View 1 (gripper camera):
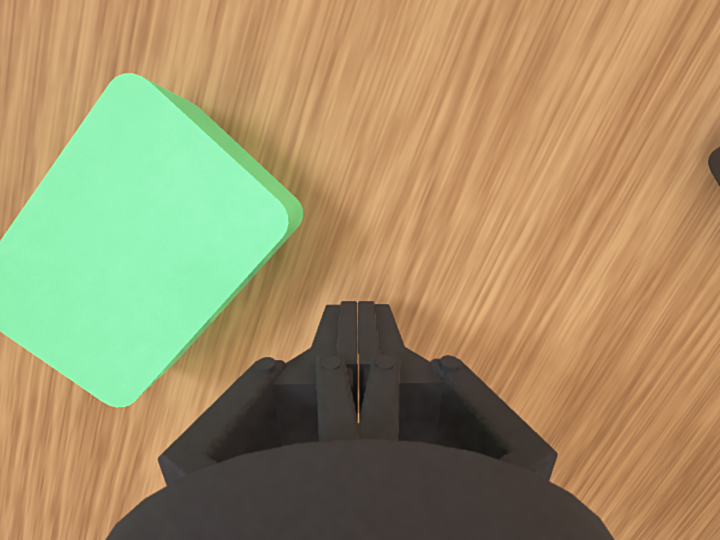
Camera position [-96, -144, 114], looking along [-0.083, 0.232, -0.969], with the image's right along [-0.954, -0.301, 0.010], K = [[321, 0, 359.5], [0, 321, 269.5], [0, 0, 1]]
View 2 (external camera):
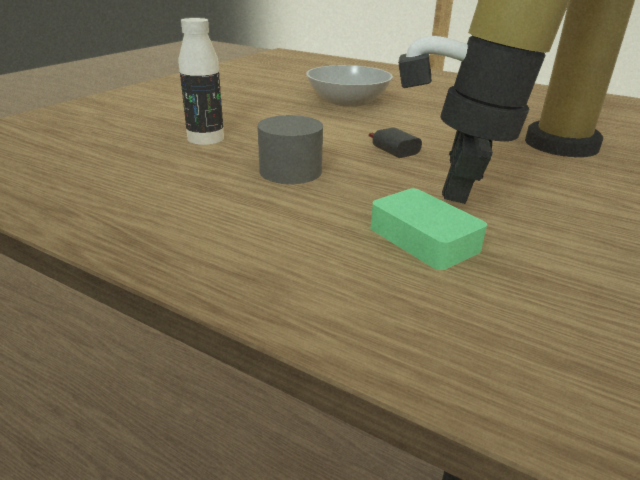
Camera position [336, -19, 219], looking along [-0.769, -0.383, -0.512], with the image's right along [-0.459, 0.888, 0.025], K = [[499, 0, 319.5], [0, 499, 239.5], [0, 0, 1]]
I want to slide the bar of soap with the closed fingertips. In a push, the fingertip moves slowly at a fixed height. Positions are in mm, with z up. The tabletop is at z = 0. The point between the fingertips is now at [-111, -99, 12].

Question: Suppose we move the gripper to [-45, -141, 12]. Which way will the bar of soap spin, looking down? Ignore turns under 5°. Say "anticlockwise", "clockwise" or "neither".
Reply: anticlockwise

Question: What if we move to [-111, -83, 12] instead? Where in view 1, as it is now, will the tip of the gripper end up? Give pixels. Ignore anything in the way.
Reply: [343, 371]

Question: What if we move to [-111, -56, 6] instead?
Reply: [325, 419]
